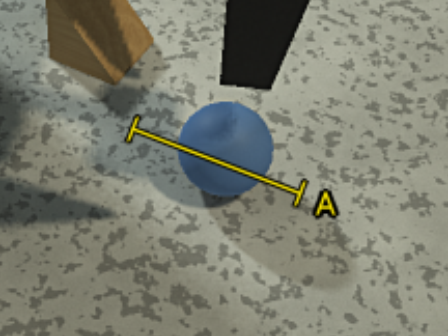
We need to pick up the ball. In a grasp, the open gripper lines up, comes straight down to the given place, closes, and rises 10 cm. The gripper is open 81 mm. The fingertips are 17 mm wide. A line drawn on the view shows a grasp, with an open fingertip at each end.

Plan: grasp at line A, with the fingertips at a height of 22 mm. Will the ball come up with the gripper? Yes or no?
Yes
